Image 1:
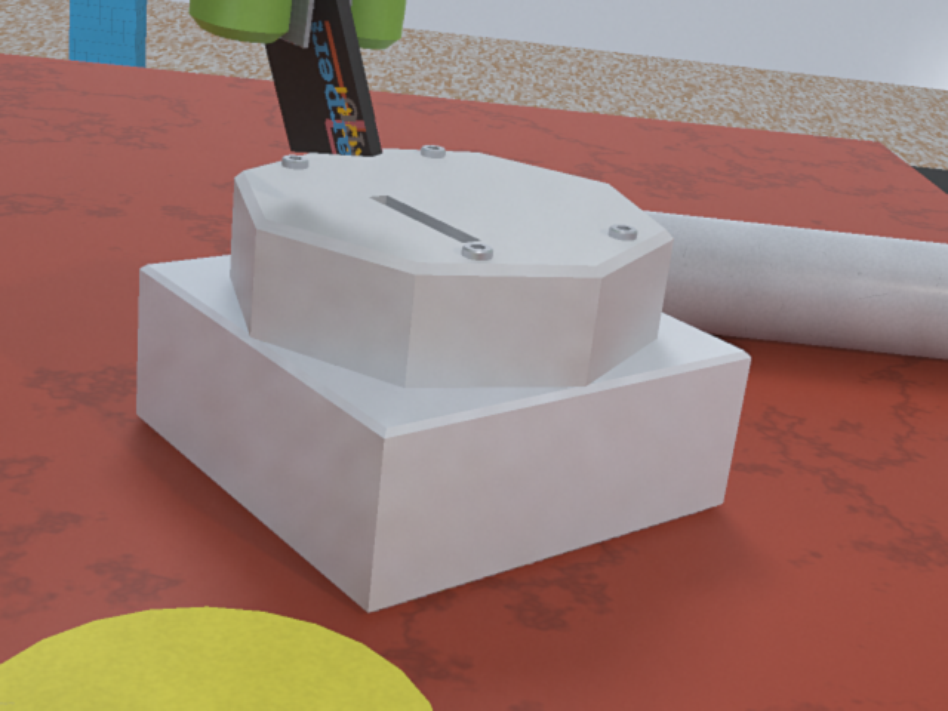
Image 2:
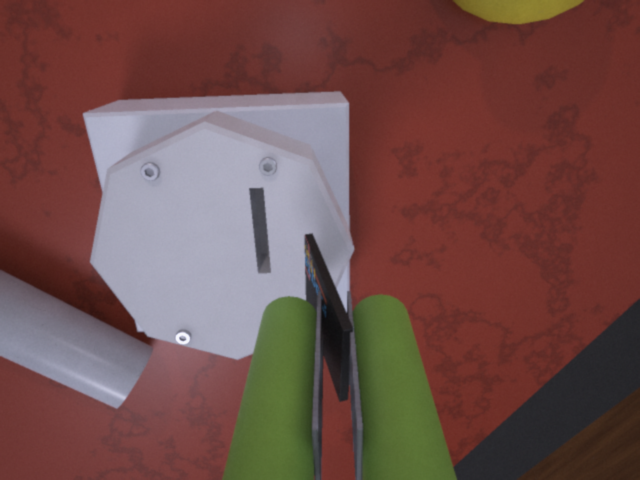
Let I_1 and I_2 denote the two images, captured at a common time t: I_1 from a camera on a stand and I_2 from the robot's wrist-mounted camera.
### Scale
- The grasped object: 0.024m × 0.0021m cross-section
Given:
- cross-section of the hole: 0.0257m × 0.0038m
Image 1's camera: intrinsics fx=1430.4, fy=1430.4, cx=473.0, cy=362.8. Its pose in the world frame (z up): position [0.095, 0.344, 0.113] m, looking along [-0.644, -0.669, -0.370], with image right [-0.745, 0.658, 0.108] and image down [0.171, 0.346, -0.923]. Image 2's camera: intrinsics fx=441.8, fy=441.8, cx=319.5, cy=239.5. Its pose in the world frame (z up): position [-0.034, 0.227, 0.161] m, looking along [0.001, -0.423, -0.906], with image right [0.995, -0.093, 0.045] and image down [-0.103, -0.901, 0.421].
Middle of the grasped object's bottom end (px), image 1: [335, 153]
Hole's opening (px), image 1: [423, 218]
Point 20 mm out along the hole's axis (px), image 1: [435, 93]
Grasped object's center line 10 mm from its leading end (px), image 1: [320, 89]
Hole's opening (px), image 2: [260, 232]
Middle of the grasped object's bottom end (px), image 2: [308, 269]
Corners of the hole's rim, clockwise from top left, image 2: [249, 188], [263, 187], [271, 273], [257, 273]
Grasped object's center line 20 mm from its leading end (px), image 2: [330, 325]
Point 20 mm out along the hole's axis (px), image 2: [254, 267]
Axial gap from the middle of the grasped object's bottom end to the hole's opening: 10 mm
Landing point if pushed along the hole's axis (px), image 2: [308, 253]
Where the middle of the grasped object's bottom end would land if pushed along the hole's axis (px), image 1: [330, 212]
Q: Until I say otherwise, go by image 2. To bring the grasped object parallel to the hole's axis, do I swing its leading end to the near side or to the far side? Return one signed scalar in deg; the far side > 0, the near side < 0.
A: 11
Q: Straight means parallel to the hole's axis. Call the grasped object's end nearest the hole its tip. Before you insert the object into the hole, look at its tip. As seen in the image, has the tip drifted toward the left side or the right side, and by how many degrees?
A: The left side, 14 degrees
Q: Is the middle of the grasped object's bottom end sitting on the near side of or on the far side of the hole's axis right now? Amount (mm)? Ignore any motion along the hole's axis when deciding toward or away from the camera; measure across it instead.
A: Far side, 6 mm
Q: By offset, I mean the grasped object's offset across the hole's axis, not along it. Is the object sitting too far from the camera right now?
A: Yes
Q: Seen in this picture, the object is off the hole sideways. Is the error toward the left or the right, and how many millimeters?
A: Toward the right, 14 mm
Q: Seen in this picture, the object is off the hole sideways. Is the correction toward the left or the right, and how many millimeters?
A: Toward the left, 14 mm
